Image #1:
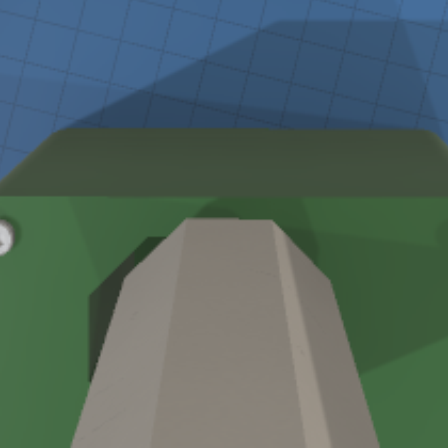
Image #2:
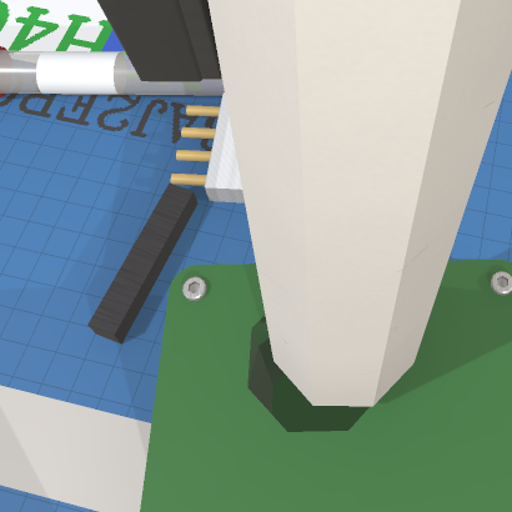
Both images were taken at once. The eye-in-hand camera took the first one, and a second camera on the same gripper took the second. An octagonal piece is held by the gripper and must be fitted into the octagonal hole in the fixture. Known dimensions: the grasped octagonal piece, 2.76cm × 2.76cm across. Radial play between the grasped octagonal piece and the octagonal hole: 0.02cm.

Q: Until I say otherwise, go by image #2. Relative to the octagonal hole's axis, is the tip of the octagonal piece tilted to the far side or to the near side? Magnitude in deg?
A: Near side, 0.6°

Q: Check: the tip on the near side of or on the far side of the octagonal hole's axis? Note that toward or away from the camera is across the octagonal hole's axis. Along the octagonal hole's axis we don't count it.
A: Far side

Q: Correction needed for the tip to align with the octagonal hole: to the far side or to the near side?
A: Near side

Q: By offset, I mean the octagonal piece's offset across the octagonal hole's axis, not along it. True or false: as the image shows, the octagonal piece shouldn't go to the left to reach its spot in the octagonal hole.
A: False

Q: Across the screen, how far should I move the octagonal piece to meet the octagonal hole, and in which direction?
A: 6 mm to the left
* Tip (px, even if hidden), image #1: [226, 320]
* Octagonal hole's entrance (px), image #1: [190, 338]
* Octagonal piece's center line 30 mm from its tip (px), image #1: [225, 419]
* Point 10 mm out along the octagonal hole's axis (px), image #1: [184, 368]
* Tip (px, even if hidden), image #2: [344, 333]
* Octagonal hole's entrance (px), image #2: [319, 355]
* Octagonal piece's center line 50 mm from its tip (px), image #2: [351, 229]
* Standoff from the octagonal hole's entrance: 3 mm
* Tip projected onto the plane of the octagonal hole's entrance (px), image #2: [344, 337]
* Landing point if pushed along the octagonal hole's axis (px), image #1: [227, 313]
